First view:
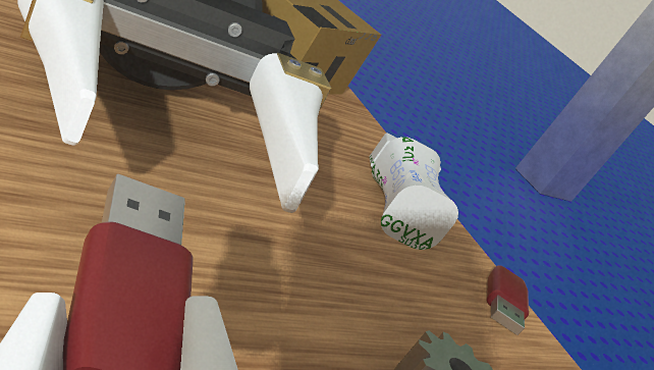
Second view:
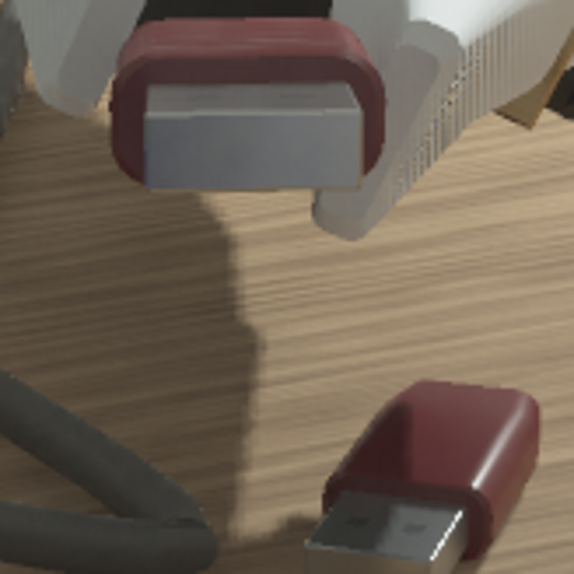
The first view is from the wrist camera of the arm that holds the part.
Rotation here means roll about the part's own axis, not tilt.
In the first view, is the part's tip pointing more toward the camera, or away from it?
Away
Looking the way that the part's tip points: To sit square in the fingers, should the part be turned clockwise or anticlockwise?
Anticlockwise
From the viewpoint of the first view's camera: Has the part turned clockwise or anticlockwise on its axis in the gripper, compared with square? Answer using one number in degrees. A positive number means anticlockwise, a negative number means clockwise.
-25.3
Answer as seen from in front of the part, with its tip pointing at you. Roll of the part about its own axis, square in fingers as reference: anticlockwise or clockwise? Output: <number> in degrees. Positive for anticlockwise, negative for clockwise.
25.3
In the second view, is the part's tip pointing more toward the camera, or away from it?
Toward
